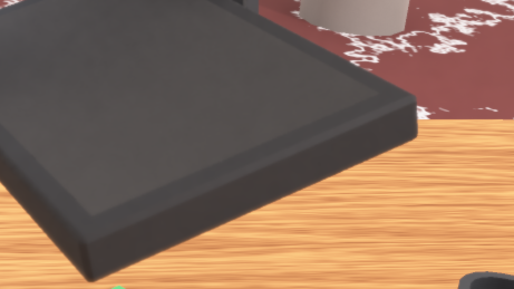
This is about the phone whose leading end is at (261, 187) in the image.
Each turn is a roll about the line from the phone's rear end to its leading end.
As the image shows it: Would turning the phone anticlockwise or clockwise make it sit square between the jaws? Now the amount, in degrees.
16.2° clockwise
